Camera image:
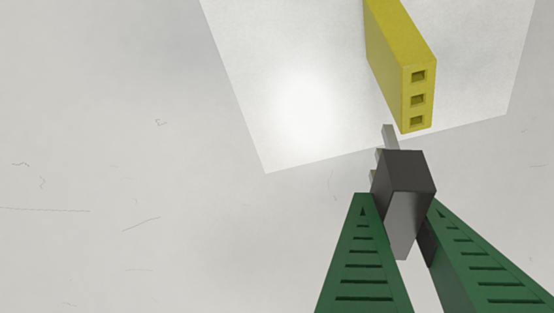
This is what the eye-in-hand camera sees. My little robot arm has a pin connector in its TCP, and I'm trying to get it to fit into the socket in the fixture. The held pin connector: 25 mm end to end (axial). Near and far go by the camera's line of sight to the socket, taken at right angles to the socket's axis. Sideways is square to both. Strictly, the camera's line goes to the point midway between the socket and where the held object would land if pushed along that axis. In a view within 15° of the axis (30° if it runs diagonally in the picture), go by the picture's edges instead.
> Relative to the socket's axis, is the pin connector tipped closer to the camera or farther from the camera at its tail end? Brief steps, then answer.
If it were straight, the pin connector would be seen about 52° from end-on
It's seen about 45° from end-on
Its tail end leans 52 - 45 = 7° closer to the camera, so its leading end points farther from the camera
So: closer
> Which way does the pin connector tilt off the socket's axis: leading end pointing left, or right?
right
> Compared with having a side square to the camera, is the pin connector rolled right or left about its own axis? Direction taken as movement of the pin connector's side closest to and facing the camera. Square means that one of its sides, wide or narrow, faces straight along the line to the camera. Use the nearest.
right
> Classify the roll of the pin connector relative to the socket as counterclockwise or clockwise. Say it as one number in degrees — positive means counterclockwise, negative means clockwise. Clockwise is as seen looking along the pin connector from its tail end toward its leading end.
-15
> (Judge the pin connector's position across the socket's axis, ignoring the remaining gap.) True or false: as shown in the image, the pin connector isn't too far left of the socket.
False
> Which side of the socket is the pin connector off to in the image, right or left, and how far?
Left, 14.0 mm
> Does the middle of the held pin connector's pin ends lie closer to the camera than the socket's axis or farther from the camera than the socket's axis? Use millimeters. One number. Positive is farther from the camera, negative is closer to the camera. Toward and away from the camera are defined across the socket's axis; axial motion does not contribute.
1.9
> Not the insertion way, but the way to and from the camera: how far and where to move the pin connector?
1.9 mm closer to the camera
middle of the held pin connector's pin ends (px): (379, 151)
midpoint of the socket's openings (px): (417, 100)
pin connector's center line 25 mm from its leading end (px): (400, 228)
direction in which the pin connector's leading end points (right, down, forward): [-0.01, -0.70, 0.72]
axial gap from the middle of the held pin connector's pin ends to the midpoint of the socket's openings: 9.0 mm
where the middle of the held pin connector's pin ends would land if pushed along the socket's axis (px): (370, 127)
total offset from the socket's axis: 14.1 mm
